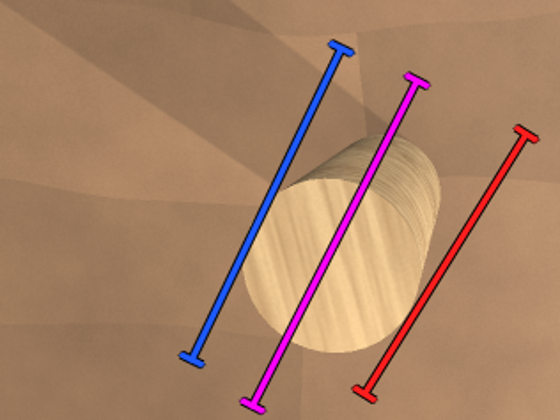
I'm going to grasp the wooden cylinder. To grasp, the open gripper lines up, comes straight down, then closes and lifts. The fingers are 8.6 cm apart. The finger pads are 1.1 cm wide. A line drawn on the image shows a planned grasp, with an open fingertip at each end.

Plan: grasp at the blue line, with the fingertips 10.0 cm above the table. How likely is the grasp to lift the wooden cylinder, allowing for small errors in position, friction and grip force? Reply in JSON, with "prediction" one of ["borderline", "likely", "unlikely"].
{"prediction": "unlikely"}
